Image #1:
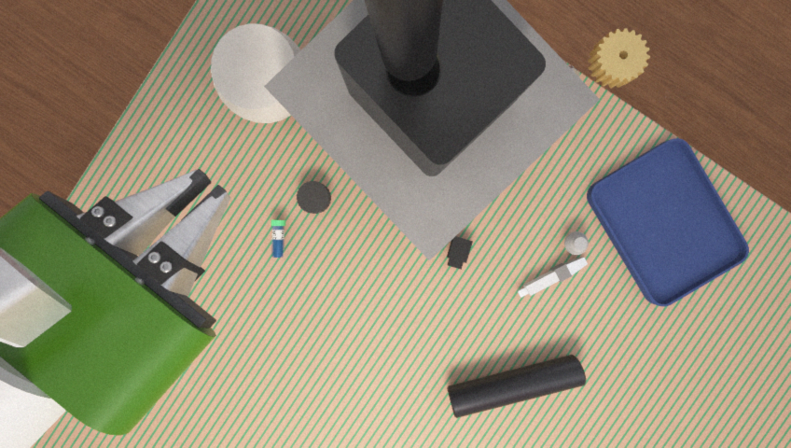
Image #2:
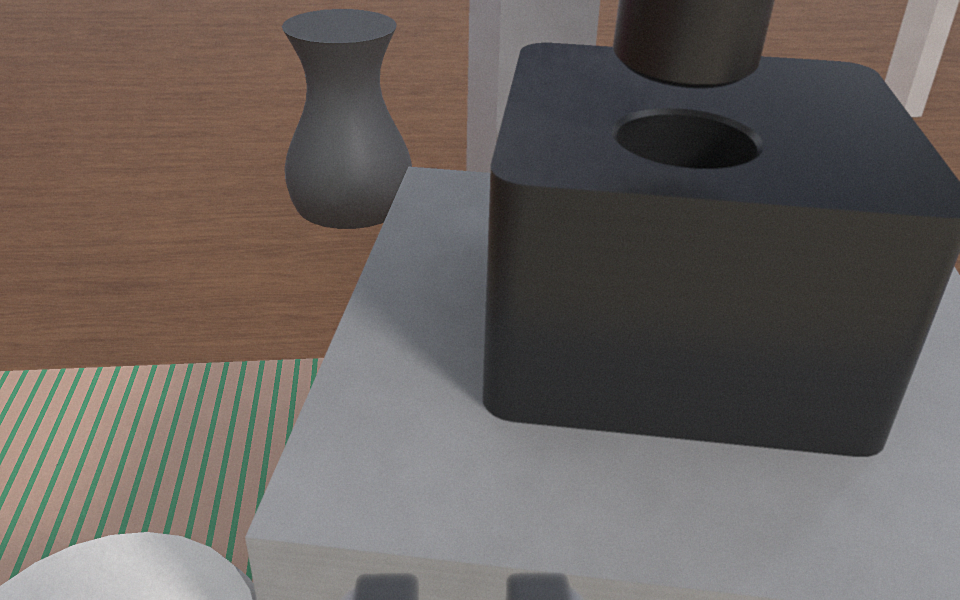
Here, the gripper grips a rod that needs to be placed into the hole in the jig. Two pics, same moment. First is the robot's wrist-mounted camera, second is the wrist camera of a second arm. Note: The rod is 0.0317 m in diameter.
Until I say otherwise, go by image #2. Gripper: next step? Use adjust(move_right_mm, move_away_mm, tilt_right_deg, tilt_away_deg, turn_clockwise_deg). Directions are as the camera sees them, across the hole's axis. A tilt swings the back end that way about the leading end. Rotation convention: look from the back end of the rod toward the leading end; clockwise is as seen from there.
adjust(3.3, 1.6, -1, 5, 0)
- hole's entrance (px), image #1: [413, 68]
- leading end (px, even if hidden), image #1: [409, 52]
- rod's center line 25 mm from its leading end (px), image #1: [407, 35]
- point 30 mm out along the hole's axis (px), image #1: [415, 47]
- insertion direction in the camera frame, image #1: [0.01, -0.02, 1.00]
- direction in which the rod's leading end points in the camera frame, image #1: [0.06, -0.09, 0.99]
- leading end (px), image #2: [684, 60]
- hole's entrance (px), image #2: [686, 136]
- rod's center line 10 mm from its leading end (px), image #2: [692, 15]
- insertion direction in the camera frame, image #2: [-0.03, 0.83, 0.56]
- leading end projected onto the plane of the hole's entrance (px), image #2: [671, 137]
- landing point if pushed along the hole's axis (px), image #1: [408, 65]

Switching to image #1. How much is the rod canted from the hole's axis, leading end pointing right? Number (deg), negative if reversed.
2.9

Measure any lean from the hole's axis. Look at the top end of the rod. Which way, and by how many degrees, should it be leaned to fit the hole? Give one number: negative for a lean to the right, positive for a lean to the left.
-2.9°
